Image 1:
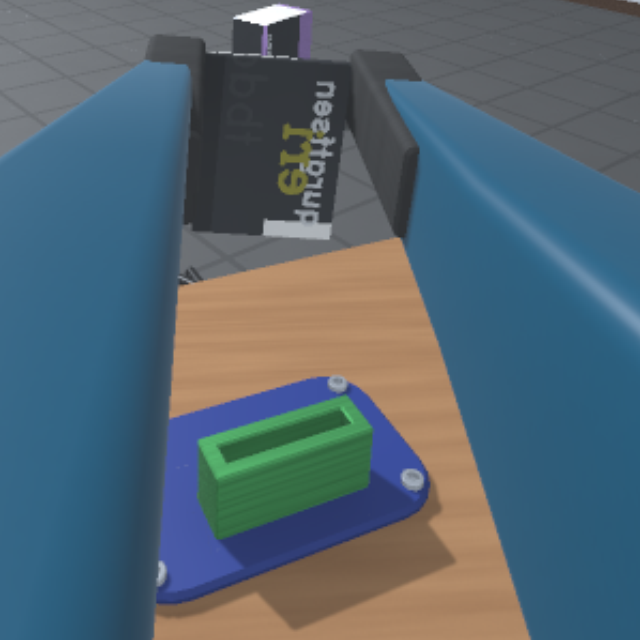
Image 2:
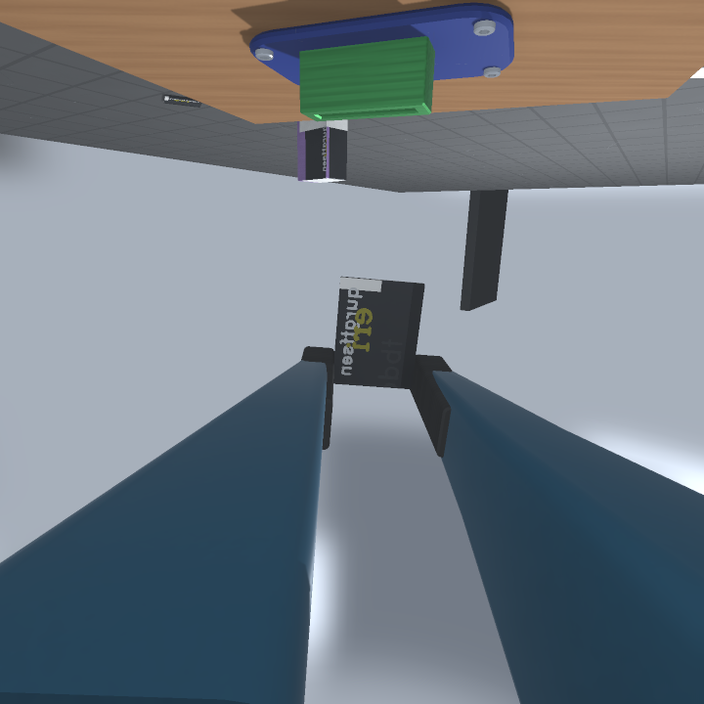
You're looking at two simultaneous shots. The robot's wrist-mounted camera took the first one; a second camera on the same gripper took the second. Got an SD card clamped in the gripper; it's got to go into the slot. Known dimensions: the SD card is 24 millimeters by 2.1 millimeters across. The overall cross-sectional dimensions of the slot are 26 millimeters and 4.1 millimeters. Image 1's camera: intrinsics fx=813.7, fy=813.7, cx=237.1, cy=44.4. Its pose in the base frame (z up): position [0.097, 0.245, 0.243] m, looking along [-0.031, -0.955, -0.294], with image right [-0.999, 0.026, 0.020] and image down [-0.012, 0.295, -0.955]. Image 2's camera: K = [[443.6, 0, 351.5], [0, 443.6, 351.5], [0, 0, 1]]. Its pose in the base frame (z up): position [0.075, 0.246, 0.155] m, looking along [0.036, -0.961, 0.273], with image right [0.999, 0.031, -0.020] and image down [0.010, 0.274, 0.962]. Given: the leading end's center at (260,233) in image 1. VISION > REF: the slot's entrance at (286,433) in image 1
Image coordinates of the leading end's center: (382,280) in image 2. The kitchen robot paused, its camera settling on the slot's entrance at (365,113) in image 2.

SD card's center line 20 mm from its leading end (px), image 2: (375,347)
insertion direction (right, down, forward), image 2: [0.02, -0.96, -0.27]
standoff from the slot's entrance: 42 mm
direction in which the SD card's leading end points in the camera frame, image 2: [0.09, -0.96, -0.28]
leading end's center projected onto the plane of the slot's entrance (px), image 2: (389,115)
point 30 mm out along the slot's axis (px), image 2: (362,235)
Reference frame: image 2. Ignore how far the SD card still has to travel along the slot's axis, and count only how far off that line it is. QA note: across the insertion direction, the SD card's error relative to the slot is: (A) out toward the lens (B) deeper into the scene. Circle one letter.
B
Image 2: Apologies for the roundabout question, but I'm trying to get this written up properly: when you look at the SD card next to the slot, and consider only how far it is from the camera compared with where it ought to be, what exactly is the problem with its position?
It's too far from the camera
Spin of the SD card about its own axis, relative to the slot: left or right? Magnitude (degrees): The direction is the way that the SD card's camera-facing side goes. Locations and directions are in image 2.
21.6° right
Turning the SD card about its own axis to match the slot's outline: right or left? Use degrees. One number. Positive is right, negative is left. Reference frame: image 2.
-21.6
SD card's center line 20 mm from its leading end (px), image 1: (271,126)
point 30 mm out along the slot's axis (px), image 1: (293,295)
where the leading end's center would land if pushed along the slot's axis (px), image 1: (253,431)
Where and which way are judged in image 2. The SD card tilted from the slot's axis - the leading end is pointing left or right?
right
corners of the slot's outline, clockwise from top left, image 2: (315,115), (413,108), (416,112), (321,118)
